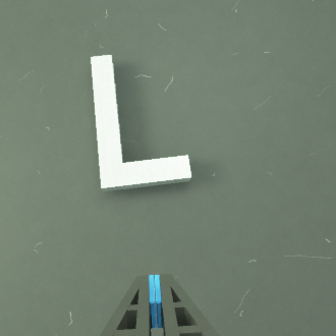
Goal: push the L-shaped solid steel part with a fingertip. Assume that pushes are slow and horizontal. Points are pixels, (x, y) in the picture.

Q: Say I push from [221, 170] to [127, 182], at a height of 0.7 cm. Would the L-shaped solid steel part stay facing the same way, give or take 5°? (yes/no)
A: no
